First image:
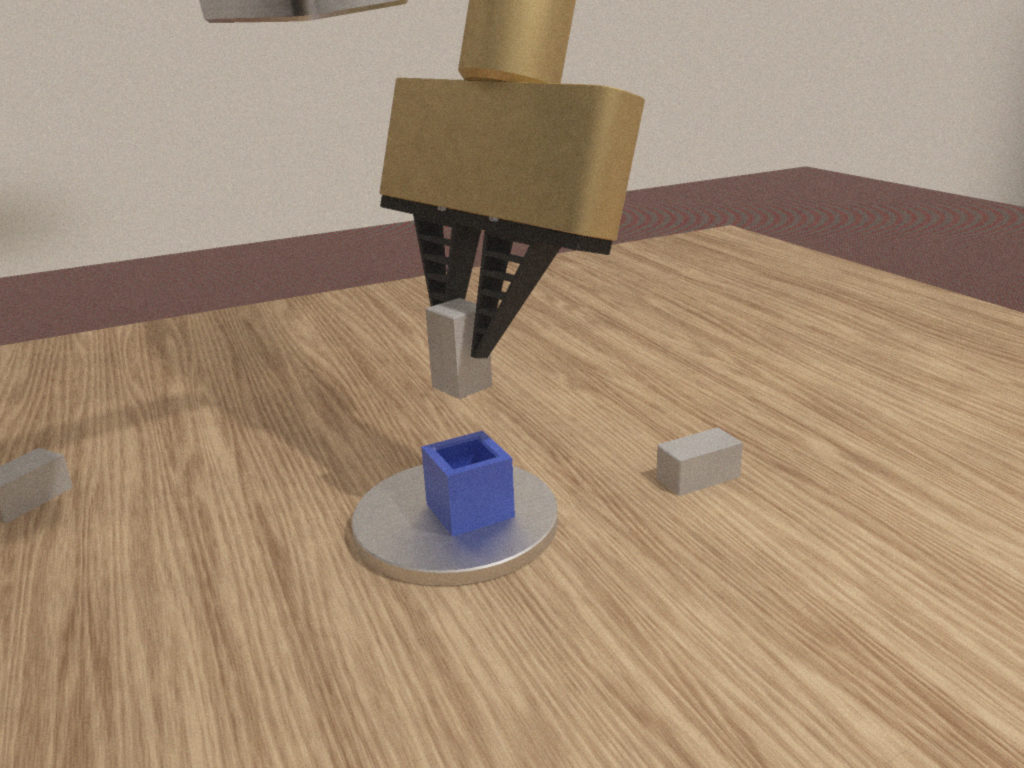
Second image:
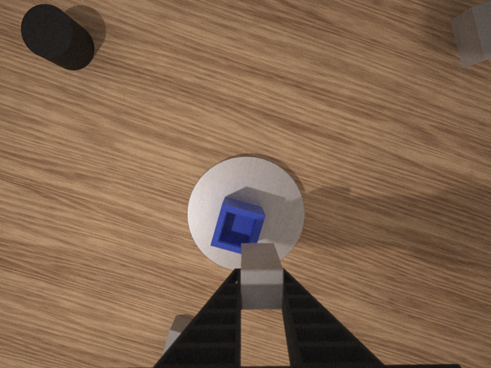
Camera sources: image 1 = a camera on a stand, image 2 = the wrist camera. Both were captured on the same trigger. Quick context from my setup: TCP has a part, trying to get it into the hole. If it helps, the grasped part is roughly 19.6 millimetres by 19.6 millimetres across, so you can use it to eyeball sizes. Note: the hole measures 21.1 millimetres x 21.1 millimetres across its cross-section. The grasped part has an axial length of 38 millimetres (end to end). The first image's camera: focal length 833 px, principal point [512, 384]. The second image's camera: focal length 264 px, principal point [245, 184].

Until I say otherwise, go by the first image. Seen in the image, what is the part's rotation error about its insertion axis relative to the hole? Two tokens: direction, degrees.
anticlockwise 16
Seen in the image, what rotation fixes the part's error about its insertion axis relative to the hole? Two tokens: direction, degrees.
clockwise 16
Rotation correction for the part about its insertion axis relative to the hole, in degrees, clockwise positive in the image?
+16
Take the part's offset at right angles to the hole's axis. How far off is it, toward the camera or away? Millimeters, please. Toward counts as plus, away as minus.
-16 mm
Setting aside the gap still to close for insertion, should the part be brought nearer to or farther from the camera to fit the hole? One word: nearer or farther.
nearer
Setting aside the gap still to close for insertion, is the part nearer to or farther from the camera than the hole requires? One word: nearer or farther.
farther
